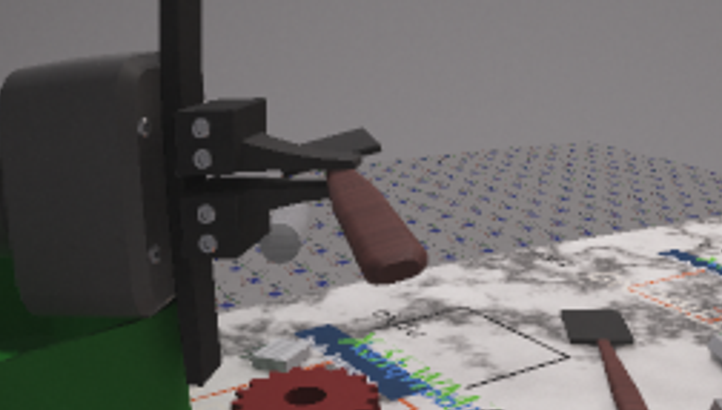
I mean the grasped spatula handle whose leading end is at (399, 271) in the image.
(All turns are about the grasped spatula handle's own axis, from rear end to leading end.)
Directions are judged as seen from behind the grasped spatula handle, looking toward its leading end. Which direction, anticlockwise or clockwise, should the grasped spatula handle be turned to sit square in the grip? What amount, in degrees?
anticlockwise, 12°
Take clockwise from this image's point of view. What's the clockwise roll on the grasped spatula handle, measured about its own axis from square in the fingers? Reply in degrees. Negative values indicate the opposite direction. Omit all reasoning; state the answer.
-12
